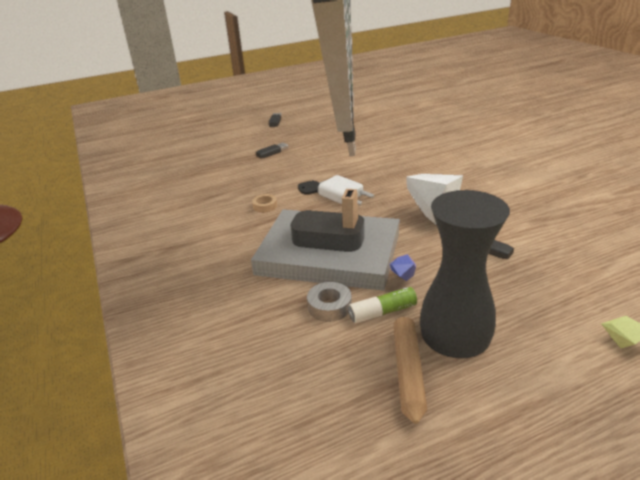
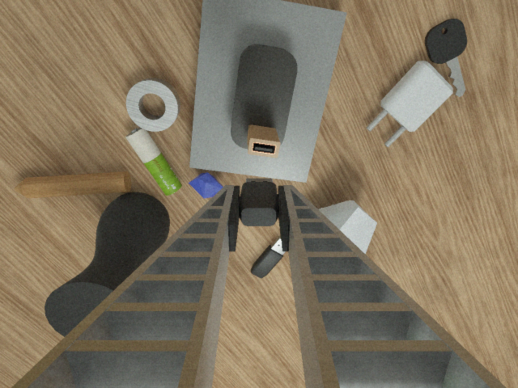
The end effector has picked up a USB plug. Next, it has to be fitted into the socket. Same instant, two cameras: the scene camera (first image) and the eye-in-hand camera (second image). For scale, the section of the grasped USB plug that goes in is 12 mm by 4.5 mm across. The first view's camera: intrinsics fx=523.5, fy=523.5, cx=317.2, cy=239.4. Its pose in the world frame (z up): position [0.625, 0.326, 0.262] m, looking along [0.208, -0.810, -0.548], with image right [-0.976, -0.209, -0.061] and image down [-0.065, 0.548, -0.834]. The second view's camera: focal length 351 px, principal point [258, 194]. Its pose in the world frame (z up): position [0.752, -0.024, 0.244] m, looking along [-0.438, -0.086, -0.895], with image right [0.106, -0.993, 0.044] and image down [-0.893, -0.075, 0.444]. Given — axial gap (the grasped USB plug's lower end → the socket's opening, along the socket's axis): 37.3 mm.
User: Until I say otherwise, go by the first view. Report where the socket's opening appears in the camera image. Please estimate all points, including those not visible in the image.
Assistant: [349, 193]
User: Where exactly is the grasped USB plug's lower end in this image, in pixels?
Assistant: [352, 152]
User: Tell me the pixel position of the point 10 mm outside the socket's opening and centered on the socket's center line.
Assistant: [349, 182]
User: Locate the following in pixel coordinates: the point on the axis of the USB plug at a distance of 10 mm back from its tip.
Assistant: [350, 140]
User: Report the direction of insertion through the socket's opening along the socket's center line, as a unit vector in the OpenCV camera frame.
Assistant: [0.06, 0.83, 0.55]
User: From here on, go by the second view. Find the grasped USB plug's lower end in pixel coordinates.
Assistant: [259, 182]
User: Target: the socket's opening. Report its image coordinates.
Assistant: [264, 148]
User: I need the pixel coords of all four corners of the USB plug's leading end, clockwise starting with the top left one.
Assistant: [246, 177], [272, 177], [272, 187], [246, 187]
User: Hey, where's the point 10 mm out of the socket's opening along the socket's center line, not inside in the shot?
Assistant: [265, 154]
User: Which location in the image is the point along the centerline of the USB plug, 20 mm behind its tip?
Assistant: [259, 197]
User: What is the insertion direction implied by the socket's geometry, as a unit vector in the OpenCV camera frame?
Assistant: [-0.04, -0.44, 0.89]
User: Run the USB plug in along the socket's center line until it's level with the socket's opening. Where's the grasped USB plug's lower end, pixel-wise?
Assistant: [256, 154]
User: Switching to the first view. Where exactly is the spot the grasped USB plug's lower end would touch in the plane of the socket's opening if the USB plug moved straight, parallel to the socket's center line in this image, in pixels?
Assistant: [353, 196]
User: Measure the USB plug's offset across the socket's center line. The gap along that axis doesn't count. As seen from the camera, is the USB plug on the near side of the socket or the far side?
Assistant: near
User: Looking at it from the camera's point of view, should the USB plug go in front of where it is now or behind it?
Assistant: behind
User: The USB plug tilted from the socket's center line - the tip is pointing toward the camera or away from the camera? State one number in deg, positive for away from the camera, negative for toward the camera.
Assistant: 2
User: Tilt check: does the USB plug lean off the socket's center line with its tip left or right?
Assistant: right
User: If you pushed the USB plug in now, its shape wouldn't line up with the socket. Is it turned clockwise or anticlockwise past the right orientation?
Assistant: It's turned anticlockwise past it.
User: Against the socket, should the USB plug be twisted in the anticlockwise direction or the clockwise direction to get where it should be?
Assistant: clockwise
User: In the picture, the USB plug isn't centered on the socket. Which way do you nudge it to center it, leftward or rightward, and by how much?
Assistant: Leftward, 3 mm
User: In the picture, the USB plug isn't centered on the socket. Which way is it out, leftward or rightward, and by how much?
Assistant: Rightward, 3 mm
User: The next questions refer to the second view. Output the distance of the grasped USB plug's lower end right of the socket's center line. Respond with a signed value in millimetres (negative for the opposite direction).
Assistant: -5
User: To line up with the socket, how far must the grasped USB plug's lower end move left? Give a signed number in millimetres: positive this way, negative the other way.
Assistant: -5
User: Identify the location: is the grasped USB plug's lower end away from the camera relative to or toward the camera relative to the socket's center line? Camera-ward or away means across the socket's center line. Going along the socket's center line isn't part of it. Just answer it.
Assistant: away
